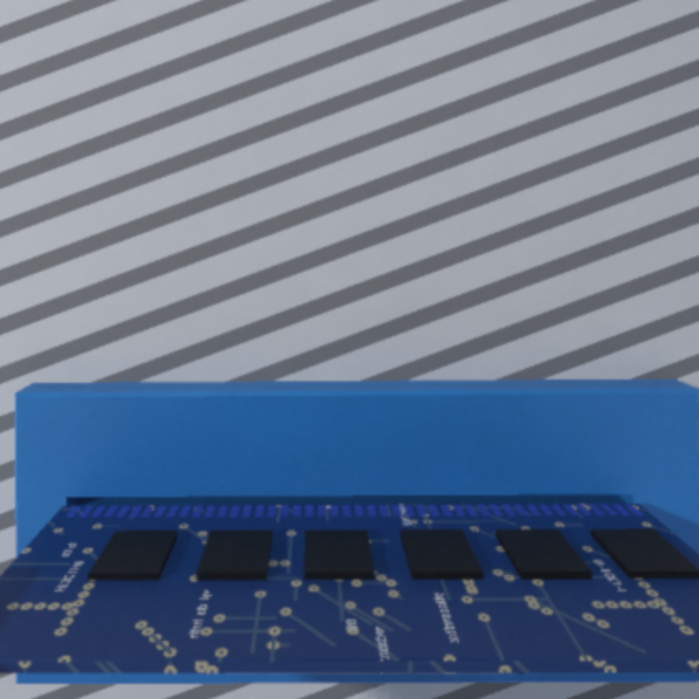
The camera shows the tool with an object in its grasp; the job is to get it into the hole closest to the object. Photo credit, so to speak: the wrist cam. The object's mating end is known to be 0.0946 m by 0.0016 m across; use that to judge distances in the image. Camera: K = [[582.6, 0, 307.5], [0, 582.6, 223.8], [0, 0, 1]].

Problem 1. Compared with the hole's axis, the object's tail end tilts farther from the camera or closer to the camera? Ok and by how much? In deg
0°
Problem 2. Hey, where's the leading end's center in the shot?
[349, 509]
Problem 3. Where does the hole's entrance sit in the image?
[349, 502]
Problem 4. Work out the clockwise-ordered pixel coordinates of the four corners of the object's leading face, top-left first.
[77, 505], [623, 503], [623, 512], [77, 514]
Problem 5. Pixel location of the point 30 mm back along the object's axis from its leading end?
[367, 637]
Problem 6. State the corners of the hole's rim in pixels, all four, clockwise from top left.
[75, 497], [623, 494], [623, 508], [75, 511]
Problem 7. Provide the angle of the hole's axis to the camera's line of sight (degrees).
25°
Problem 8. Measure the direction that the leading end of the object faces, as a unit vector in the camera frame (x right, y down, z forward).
[0.01, 0.00, 1.00]
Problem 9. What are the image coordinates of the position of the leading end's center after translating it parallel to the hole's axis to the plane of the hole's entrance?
[349, 502]
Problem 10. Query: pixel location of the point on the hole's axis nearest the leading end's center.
[349, 509]
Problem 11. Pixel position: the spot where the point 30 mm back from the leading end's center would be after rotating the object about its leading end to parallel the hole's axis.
[367, 636]
